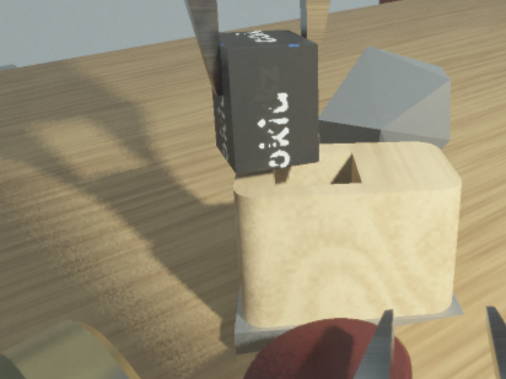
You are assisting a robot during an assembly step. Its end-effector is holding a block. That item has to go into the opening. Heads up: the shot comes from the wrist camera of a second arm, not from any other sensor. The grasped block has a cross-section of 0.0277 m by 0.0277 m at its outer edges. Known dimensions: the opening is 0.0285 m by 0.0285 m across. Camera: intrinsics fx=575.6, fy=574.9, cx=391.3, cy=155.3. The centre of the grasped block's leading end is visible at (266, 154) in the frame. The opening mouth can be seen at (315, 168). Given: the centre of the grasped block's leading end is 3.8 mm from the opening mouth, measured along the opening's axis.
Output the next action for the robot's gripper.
Twist the block 17.8 degrees clockwise, as seen from its back end. Shift the block 1.65 cm right and 0.43 cm to the near side. Then guide it straight in.
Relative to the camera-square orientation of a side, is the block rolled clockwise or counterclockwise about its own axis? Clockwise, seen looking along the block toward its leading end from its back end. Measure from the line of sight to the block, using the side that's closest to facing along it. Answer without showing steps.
Counterclockwise
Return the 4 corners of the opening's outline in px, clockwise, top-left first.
(273, 154), (352, 152), (362, 183), (272, 186)
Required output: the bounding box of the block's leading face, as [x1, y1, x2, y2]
[218, 138, 317, 174]
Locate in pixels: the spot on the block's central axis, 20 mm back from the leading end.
(263, 98)
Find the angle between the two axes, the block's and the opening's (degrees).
0.0
